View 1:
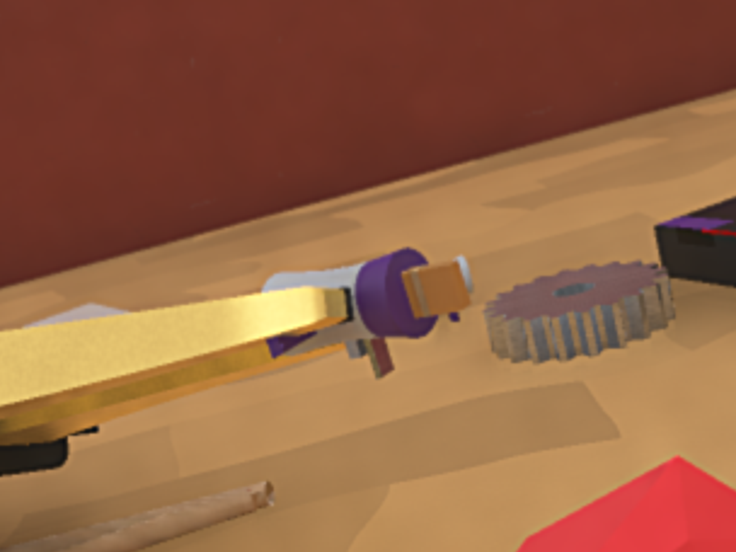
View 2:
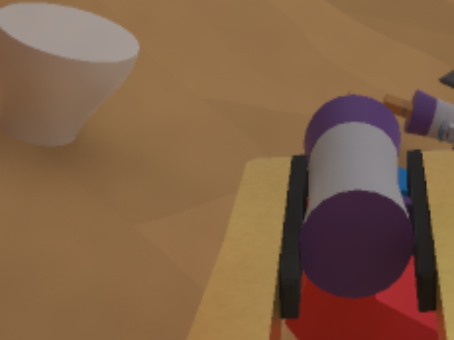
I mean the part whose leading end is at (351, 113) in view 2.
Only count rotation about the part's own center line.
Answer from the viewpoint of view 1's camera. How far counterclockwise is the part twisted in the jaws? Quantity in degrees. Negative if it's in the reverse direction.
20
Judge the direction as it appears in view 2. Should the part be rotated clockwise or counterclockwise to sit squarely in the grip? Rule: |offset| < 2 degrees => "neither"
counterclockwise
